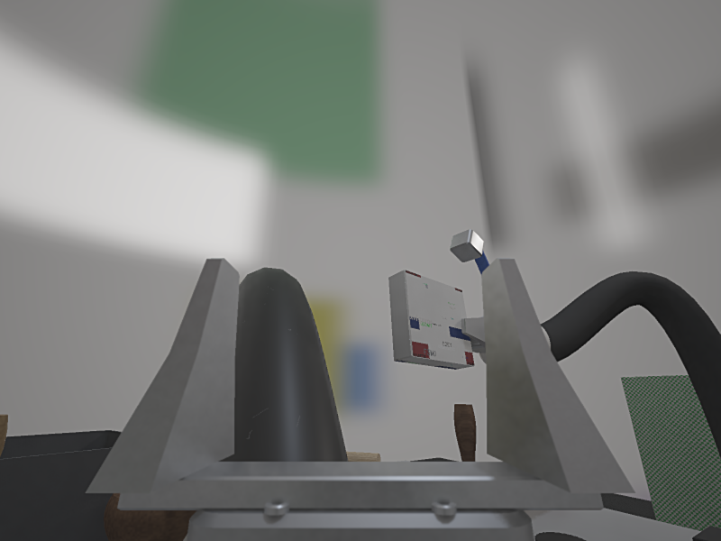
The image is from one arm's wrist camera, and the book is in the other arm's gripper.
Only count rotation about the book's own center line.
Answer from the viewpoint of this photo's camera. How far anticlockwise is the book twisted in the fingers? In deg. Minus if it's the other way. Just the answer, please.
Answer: 5
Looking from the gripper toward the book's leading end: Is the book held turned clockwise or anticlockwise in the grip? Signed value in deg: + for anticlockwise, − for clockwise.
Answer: -5
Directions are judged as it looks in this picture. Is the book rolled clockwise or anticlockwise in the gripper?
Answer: anticlockwise
